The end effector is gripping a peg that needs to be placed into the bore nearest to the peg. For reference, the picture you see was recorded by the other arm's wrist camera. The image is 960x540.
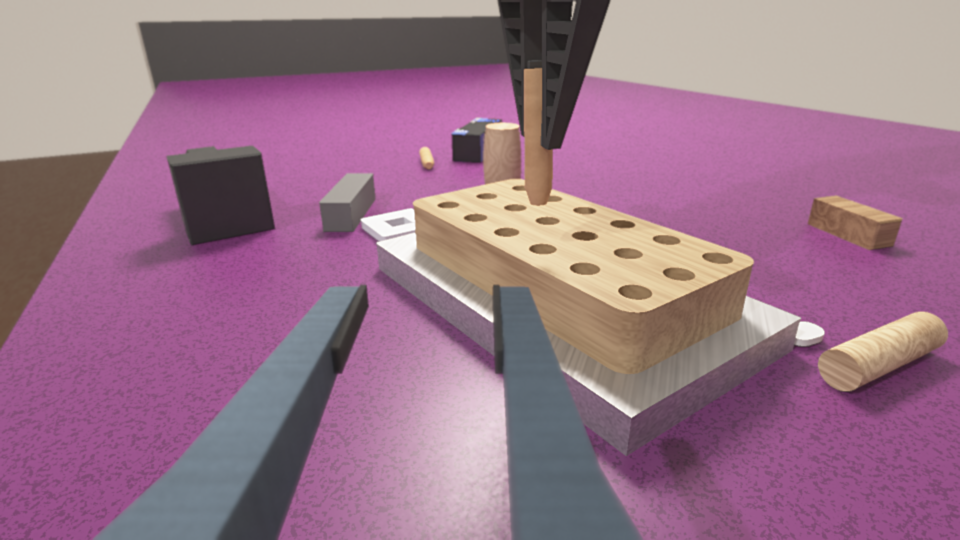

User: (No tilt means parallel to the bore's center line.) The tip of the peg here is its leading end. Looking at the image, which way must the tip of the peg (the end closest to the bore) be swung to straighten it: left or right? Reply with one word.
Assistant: left
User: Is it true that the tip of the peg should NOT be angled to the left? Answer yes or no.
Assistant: no
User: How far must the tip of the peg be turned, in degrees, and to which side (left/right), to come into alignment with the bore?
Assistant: 1.7 degrees, left
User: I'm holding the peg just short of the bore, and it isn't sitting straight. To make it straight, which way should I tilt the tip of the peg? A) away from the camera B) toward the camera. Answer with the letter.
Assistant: A
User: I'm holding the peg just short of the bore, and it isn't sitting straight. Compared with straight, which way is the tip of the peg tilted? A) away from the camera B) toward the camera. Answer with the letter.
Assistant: B
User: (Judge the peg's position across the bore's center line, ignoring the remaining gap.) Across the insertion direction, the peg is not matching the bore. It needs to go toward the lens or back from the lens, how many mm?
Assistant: Back from the lens, 2.8 mm.
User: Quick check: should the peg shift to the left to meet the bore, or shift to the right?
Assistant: It should shift to the right.
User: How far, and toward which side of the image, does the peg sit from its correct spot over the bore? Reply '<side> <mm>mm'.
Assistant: left 1.9mm
